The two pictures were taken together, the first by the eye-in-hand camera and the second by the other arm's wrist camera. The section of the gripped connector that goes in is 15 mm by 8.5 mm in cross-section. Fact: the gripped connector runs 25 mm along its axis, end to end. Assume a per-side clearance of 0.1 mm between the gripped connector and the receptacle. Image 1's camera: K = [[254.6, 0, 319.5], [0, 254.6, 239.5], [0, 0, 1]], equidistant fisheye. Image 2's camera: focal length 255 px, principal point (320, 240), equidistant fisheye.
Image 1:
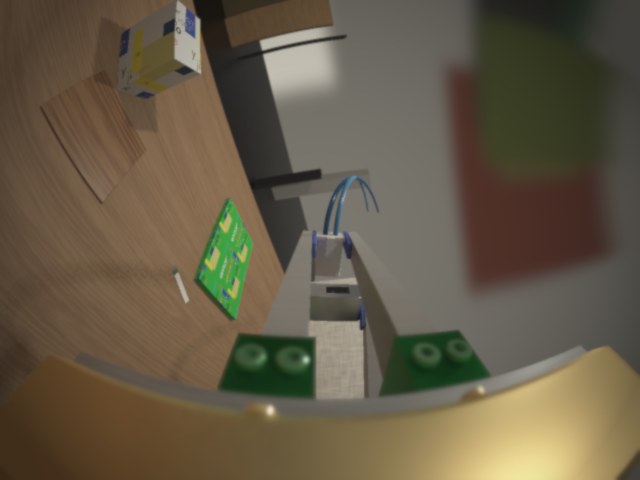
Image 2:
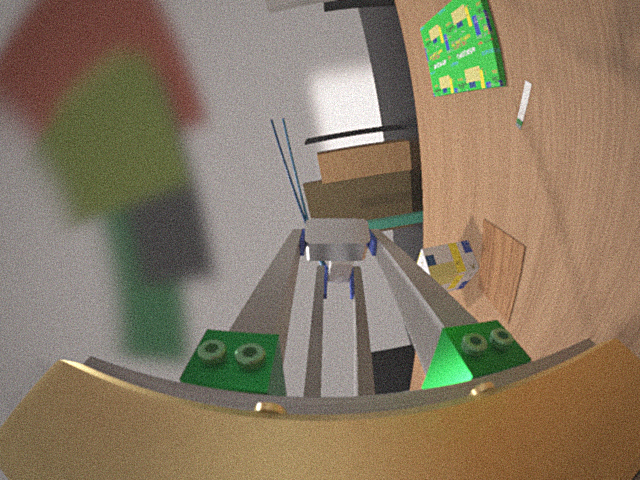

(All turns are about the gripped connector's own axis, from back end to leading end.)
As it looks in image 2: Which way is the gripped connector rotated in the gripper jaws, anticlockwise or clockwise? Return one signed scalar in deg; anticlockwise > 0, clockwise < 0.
0
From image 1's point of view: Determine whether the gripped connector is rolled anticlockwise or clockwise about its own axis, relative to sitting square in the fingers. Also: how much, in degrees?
0 degrees
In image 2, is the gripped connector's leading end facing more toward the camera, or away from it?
Toward
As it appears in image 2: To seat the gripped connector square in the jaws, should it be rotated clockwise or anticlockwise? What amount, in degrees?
0 degrees
